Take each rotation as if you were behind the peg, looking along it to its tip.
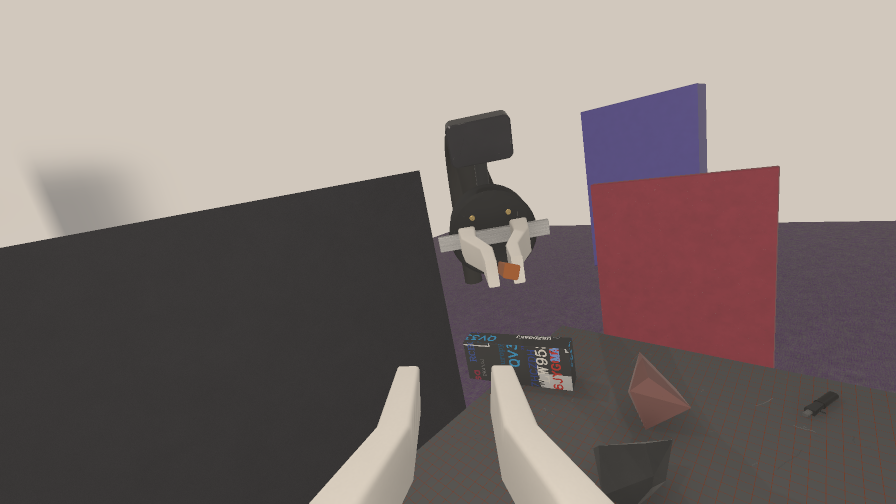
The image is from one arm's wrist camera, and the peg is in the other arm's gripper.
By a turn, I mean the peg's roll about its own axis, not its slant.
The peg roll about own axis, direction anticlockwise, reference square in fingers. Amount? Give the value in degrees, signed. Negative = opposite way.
+19
